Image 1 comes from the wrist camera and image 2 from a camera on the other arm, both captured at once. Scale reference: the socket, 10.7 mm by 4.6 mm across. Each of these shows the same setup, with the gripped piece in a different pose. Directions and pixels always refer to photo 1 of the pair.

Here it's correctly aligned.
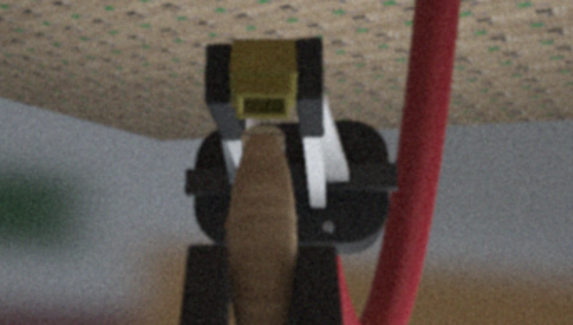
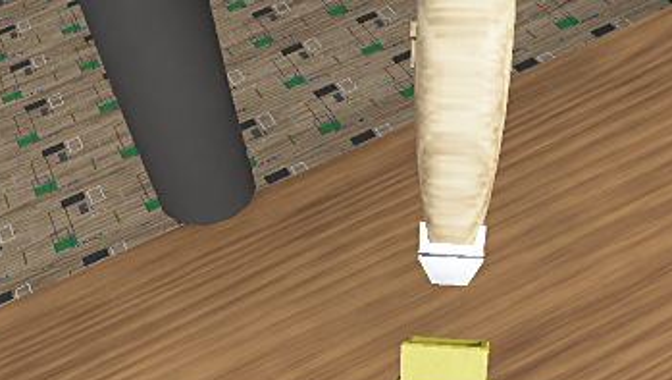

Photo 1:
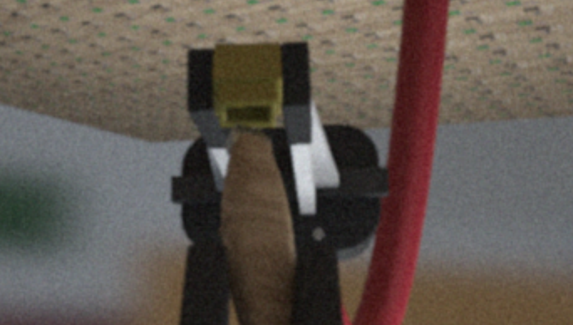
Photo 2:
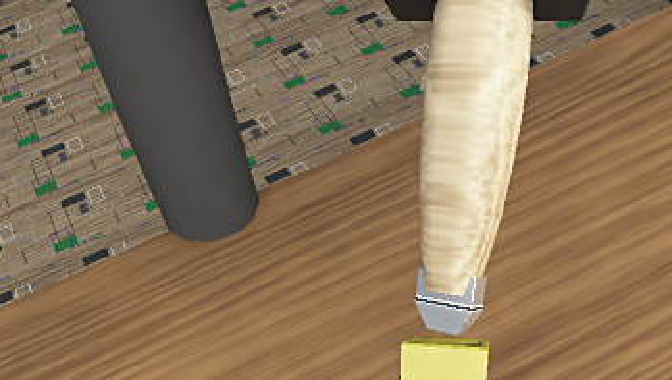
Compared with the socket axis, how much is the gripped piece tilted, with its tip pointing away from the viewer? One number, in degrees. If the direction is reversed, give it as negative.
0
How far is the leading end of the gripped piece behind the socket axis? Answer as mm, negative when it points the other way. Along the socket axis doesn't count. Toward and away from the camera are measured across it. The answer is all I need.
2.9
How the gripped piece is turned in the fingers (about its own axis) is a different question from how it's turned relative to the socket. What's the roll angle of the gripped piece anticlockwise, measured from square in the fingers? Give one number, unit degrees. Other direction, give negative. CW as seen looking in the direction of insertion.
-24
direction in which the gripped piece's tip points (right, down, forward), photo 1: [-0.06, -0.77, 0.64]

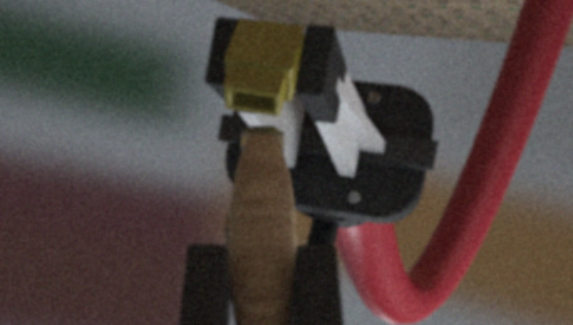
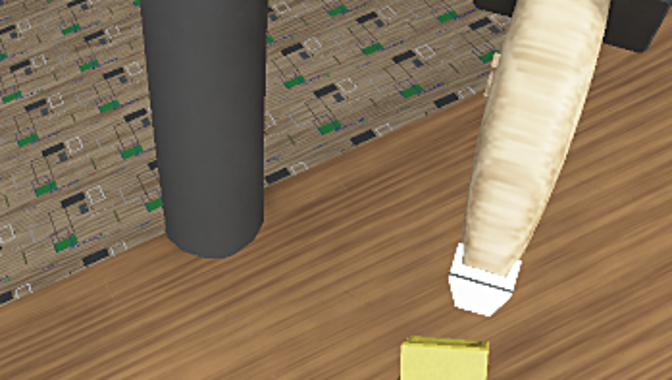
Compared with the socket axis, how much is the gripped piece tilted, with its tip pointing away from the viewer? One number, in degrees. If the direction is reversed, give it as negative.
12
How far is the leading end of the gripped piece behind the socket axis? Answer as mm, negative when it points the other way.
1.9
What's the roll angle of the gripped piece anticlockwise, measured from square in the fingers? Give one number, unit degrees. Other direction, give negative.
0
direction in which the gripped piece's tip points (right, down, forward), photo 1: [0.02, -0.77, 0.63]

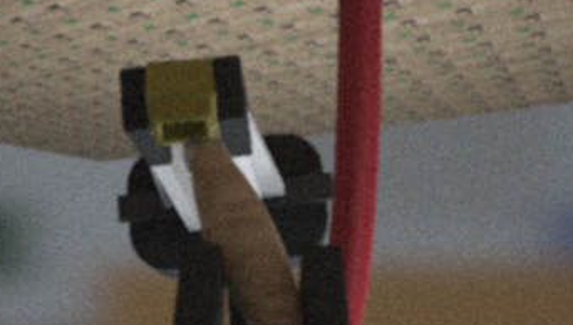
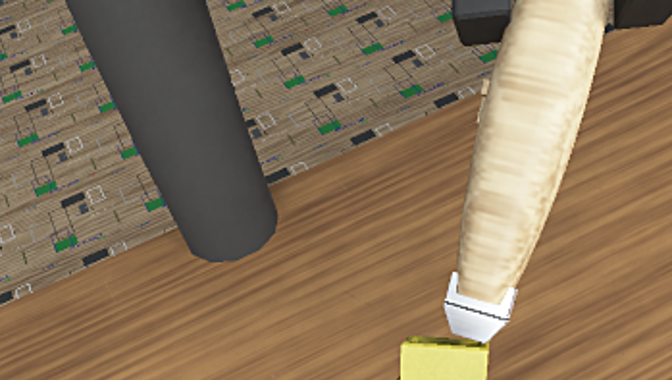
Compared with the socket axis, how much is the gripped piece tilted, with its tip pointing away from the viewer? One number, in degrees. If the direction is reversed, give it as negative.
2
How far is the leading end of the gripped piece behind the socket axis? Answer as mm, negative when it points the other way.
2.5
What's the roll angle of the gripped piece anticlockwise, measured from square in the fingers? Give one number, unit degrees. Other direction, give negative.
-9
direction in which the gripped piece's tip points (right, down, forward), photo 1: [-0.29, -0.71, 0.64]

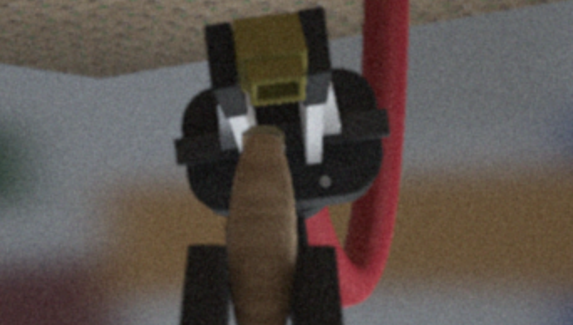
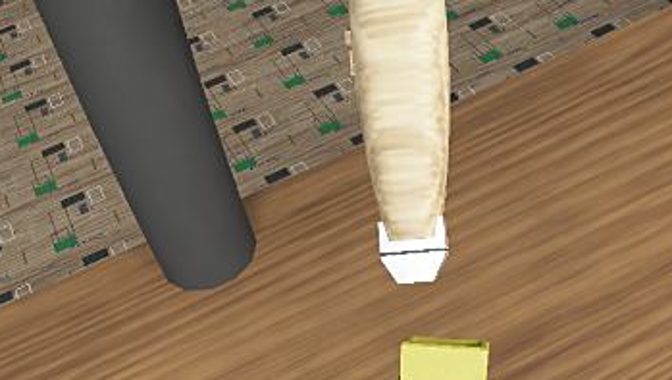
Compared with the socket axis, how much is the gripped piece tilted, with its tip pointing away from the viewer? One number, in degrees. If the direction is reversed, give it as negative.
8
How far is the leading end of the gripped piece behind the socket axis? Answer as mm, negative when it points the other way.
2.2
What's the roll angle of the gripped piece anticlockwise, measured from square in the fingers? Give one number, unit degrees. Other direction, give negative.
0
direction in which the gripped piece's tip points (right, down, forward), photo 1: [0.02, -0.77, 0.63]
